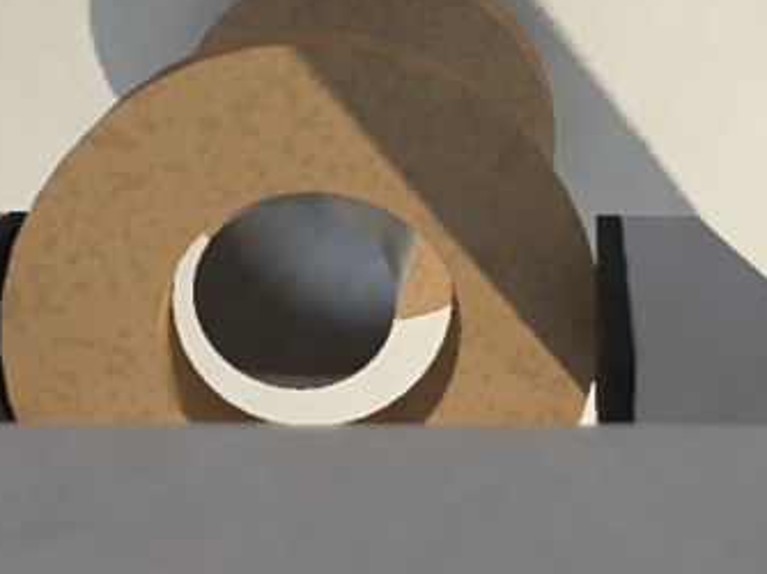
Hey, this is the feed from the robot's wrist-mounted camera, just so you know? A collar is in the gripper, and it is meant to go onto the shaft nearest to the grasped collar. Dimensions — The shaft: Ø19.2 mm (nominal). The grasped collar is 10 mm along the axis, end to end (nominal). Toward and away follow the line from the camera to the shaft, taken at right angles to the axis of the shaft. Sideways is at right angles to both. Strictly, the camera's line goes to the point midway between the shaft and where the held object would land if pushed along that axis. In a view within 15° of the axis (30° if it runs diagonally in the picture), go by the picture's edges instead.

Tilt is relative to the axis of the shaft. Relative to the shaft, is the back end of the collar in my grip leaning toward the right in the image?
Yes
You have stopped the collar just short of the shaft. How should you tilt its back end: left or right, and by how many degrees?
Left, 6°
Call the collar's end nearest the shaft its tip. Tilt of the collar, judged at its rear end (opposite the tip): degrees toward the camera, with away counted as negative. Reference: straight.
9°
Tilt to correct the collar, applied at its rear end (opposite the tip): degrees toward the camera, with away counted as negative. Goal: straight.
-9°
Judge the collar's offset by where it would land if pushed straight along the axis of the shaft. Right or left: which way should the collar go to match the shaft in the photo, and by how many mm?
Left, 1.7 mm
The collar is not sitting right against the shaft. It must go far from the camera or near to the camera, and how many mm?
Far from the camera, by 3.8 mm.
